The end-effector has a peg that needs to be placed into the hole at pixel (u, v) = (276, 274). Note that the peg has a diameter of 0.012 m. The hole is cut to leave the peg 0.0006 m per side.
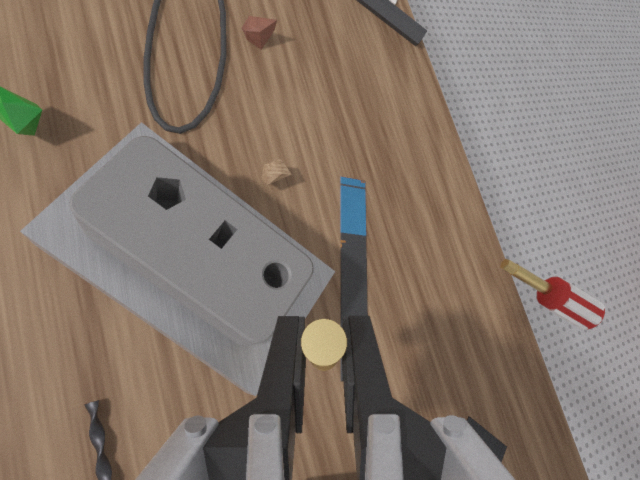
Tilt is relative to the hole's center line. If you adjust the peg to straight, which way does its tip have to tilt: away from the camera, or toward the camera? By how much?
Toward the camera, 19 degrees
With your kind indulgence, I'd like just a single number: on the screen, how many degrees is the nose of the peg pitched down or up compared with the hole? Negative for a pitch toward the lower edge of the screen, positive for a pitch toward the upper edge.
-10°
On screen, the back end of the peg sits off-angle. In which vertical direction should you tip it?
Down
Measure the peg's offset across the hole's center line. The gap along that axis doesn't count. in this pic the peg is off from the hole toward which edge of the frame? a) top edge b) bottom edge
b
